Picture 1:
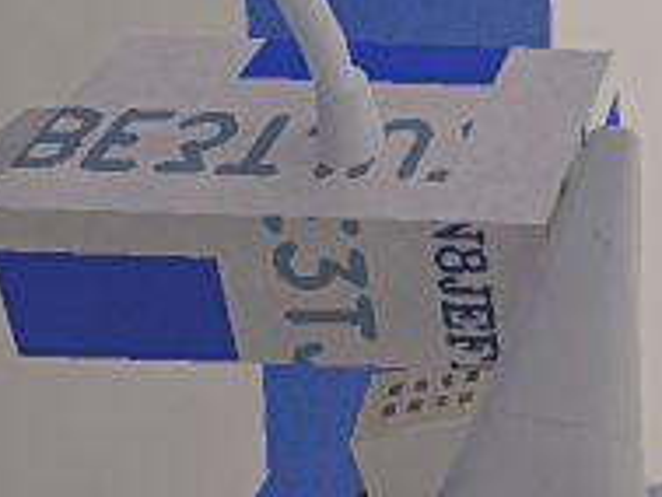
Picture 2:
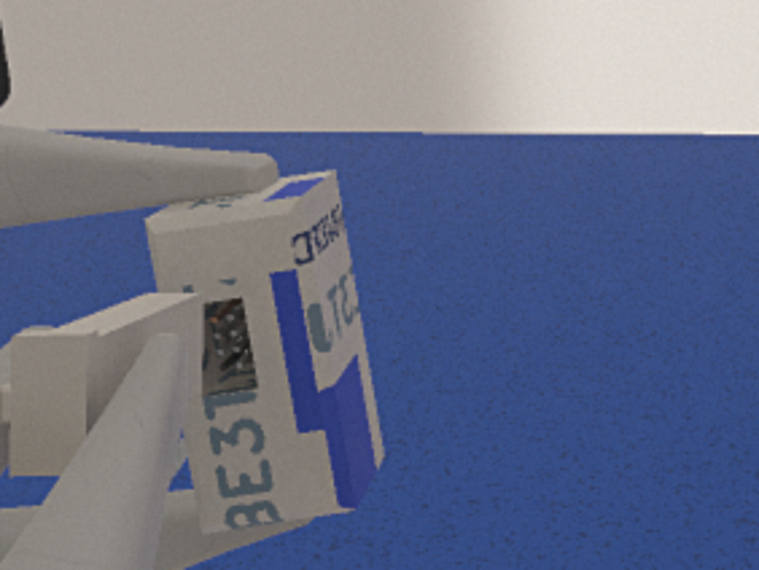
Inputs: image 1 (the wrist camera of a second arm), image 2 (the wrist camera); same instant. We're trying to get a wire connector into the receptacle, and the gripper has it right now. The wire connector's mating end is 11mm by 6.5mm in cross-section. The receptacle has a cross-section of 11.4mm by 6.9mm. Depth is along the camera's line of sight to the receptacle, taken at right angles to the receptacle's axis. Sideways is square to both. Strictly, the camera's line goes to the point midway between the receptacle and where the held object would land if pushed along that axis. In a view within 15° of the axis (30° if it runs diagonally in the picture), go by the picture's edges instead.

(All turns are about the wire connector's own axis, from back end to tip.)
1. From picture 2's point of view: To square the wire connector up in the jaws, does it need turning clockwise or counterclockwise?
clockwise
